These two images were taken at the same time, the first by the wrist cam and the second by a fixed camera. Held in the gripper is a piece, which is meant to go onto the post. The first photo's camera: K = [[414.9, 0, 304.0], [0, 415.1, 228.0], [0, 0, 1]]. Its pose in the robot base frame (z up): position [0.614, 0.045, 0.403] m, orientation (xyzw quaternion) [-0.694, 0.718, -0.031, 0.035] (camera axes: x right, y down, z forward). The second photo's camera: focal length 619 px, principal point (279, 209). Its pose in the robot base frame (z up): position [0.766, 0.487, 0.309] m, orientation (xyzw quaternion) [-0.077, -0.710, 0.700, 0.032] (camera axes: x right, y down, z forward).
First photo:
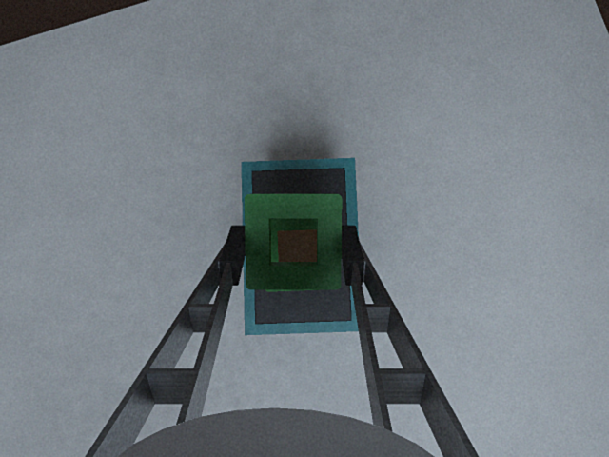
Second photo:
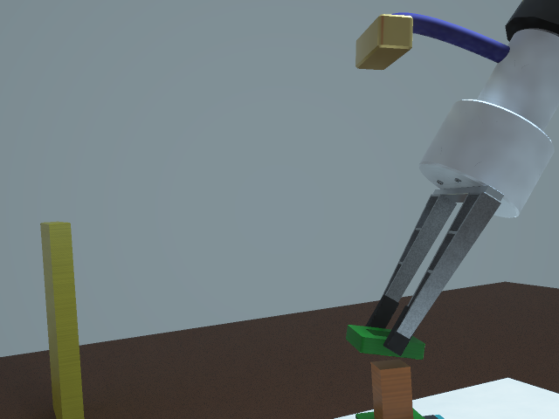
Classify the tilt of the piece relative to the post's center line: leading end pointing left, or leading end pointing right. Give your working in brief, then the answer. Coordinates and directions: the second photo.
Leading end at (382, 348)
10 mm back along its center line: (384, 335)
If it were straight, that would be at (381, 335)
The difference has a component of 2.6 px right
At about 1.38 px/mm, that's 2.6 / 1.38 = 1.9 mm
Its rear end leans asin(1.9 / 10) = 11° that way, so its leading end points left
Answer: left
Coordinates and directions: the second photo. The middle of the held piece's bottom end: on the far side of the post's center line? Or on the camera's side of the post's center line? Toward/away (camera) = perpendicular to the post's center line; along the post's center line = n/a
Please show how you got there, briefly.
Leading end at (382, 348), post at (390, 364)
Gap along the axis ≈ 12.5 mm
Pushed straight on, it lands at (383, 365)
Its miss has a component of 1.5 px towards the camera
Scale that way ≈ 0.38 px/mm
Offset = 1.5 / 0.38 = 3.9 mm
Answer: camera's side
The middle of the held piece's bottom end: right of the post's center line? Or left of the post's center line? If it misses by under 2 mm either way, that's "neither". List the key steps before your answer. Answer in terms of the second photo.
Leading end at (382, 348), post at (390, 364)
Gap along the axis ≈ 12.5 mm
Pushed straight on, it lands at (383, 365)
Its miss has a component of 6.5 px left
Scale that way ≈ 1.38 px/mm
Offset = 6.5 / 1.38 = 4.7 mm
Answer: left
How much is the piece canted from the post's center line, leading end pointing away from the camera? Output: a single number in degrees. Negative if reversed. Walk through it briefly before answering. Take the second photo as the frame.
If it were straight, the piece would be seen about 76° from end-on
It's seen about 80° from end-on
Its rear end leans 80 - 76 = 4° away from the camera, so its leading end points towards the camera
Answer: -4
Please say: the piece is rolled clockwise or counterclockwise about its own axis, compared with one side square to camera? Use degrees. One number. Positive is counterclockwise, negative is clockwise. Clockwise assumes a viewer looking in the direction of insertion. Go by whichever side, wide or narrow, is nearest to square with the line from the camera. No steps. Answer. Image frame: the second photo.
+18
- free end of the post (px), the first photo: (299, 251)
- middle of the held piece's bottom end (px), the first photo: (293, 239)
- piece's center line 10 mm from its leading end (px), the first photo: (293, 242)
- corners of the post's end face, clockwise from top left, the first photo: (277, 231), (319, 229), (321, 272), (278, 273)
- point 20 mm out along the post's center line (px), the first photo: (298, 249)
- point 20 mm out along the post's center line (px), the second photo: (388, 337)
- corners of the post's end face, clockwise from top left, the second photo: (370, 362), (399, 358), (410, 366), (380, 369)
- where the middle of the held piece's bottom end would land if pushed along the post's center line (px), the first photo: (294, 241)
